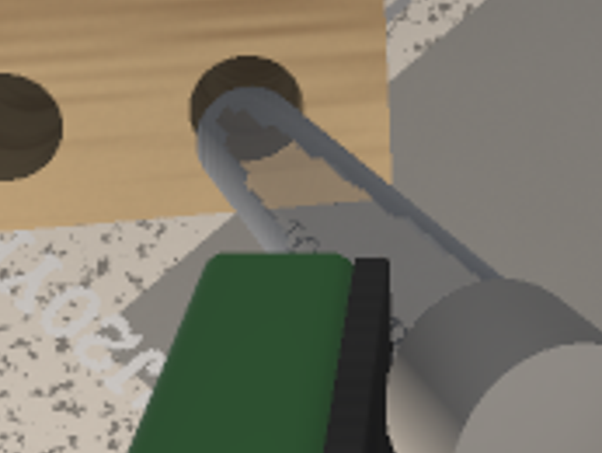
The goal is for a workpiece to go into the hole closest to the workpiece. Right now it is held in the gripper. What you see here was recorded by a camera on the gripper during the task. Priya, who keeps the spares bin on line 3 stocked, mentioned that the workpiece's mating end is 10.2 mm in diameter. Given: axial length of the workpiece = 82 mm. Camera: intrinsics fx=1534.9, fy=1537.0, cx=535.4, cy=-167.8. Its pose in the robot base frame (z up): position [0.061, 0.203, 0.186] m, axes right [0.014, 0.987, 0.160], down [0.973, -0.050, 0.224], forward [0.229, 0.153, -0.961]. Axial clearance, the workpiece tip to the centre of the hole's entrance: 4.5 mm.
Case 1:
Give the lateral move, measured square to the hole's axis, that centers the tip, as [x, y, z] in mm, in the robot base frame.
[-0.9, 0.0, 0.0]
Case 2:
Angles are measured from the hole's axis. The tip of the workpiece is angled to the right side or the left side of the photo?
It is angled to the left side.
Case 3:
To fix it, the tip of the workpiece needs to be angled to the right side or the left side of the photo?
It needs to be angled to the right side.
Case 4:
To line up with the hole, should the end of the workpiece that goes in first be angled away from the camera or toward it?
toward
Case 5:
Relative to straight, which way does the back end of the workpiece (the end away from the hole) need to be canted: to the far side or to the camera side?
Far side
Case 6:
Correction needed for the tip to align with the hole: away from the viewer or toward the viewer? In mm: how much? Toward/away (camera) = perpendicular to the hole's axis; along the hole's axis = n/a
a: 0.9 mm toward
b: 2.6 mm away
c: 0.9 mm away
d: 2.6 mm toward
a
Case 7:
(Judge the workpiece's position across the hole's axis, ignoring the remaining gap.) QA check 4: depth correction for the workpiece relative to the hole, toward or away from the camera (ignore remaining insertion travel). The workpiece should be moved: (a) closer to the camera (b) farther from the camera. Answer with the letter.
a
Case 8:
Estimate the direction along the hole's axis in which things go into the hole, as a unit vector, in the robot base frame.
[0.00, 0.00, -1.00]
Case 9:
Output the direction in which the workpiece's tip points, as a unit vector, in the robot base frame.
[0.20, -0.22, -0.96]
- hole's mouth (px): (246, 109)
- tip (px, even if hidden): (246, 136)
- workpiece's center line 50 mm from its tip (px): (385, 280)
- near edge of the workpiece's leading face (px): (246, 89)
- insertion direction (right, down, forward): [-0.16, -0.22, 0.96]
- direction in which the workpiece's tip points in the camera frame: [-0.36, -0.01, 0.93]
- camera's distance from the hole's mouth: 16.0 cm
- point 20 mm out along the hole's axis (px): (242, 198)
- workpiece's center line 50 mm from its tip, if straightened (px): (230, 445)
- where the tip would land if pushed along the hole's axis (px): (247, 117)
